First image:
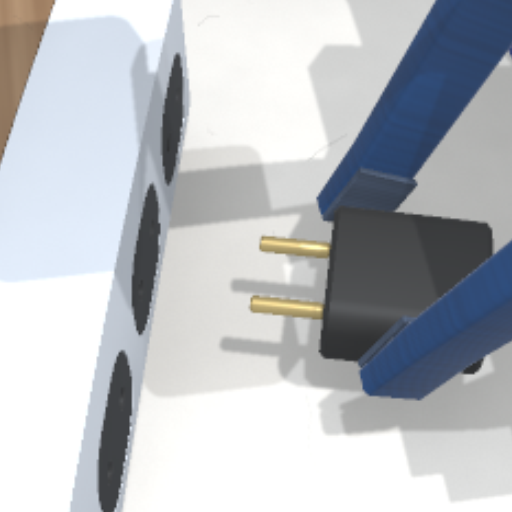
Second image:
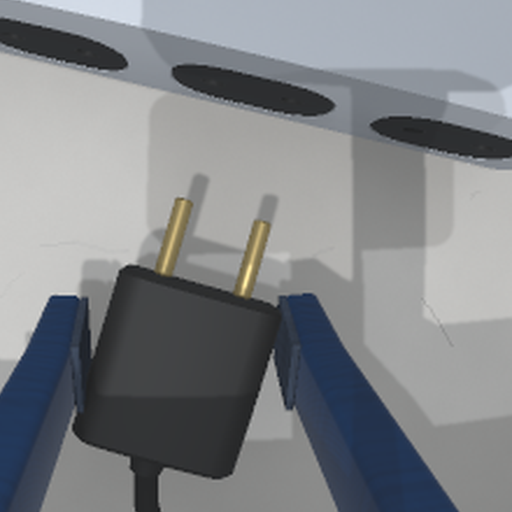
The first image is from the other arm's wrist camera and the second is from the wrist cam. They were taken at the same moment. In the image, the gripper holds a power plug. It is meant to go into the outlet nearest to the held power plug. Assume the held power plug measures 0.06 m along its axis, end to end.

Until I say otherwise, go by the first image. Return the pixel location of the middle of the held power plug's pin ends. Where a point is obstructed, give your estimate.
[255, 272]
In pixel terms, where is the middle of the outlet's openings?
[147, 259]
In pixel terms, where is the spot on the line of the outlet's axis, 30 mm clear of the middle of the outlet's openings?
[262, 266]
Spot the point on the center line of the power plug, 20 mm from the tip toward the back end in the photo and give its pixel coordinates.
[332, 281]
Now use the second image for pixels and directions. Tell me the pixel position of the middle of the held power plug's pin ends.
[224, 210]
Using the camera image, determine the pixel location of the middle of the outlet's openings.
[252, 92]
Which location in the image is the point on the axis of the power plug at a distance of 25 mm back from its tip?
[194, 313]
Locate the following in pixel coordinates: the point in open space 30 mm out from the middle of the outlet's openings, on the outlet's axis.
[223, 217]
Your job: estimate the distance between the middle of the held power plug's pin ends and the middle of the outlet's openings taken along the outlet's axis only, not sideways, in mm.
28
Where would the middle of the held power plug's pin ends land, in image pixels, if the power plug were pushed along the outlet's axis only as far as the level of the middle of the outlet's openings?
[250, 95]
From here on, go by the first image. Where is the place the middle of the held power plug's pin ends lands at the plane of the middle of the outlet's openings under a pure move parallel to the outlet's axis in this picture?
[148, 265]
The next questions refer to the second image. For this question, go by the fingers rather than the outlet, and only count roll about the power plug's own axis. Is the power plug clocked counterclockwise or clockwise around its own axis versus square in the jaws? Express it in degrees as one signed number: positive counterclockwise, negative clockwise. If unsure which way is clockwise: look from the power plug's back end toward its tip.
+1
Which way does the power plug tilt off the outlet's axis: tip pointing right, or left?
Right
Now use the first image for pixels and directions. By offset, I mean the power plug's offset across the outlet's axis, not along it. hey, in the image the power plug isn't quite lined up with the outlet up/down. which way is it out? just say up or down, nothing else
down
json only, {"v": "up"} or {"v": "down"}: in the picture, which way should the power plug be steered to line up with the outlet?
{"v": "up"}
